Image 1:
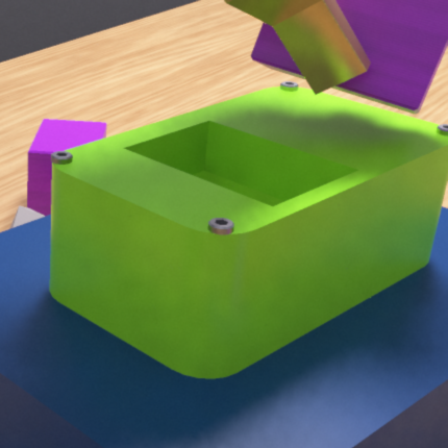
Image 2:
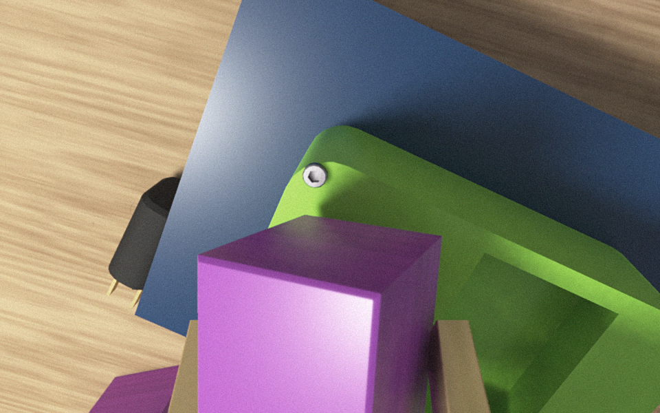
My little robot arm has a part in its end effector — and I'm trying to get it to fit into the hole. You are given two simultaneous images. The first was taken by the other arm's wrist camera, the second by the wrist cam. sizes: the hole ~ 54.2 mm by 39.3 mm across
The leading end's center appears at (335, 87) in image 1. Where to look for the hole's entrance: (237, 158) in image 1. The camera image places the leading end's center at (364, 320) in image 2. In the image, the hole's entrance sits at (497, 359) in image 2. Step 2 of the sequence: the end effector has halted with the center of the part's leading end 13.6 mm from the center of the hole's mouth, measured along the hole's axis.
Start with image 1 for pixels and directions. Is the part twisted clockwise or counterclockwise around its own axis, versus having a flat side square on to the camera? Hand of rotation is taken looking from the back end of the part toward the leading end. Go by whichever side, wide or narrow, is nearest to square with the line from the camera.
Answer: clockwise

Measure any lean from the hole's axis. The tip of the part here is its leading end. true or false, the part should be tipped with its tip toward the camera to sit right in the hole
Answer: false

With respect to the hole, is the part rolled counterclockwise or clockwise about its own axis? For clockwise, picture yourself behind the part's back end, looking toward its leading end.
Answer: counterclockwise

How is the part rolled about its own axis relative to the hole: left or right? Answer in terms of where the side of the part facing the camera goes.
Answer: right

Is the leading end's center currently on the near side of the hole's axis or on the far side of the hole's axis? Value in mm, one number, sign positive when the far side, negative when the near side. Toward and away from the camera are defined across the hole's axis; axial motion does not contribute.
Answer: 33

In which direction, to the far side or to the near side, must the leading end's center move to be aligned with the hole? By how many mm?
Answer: 33 mm to the near side
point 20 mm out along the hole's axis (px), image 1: (245, 92)
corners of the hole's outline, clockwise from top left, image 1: (123, 148), (209, 120), (359, 170), (272, 206)
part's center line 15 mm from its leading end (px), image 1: (354, 40)
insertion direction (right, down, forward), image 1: [0.00, 0.89, 0.46]
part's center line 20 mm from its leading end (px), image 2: (329, 354)
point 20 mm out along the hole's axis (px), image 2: (513, 412)
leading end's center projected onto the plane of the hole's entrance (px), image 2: (366, 292)
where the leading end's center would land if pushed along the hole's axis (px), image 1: (328, 129)

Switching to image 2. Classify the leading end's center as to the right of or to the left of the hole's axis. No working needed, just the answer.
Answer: left

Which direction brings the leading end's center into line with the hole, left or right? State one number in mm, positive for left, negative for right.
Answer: -33
